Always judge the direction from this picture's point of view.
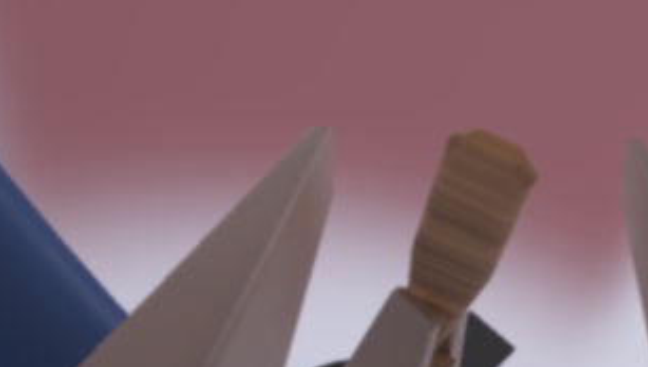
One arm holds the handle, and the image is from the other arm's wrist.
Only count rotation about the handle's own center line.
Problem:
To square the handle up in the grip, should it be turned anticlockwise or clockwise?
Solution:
Clockwise
